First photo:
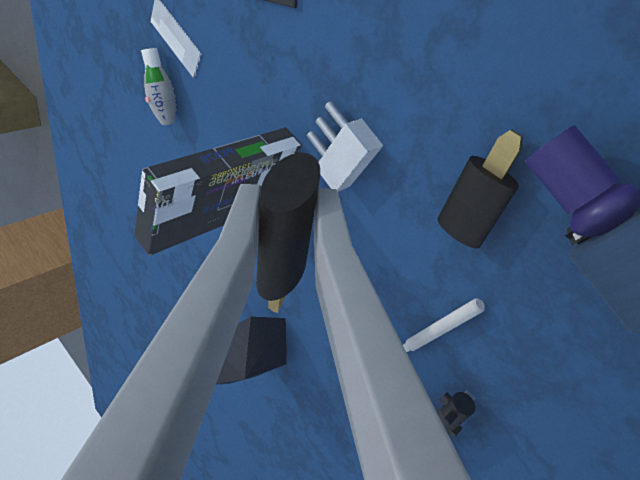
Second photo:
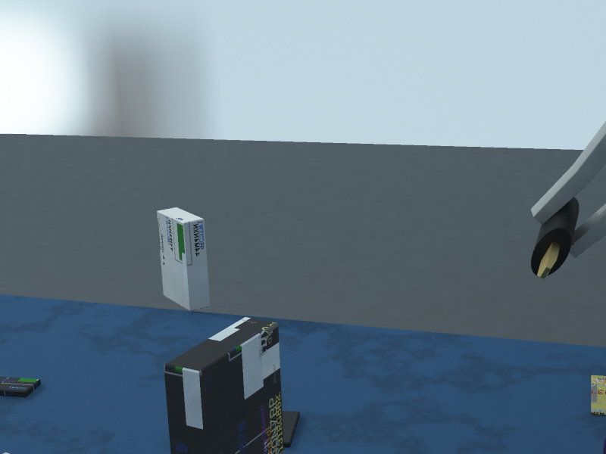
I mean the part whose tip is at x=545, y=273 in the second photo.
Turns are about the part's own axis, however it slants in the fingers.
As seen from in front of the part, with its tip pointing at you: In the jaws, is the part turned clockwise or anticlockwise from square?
anticlockwise
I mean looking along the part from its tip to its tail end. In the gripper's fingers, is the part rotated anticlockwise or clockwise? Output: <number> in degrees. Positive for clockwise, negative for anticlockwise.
-20
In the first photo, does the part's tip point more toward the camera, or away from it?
away
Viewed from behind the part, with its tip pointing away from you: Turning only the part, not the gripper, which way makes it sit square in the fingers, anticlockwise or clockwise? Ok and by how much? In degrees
anticlockwise, 20°
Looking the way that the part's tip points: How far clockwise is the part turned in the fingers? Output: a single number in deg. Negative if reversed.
20
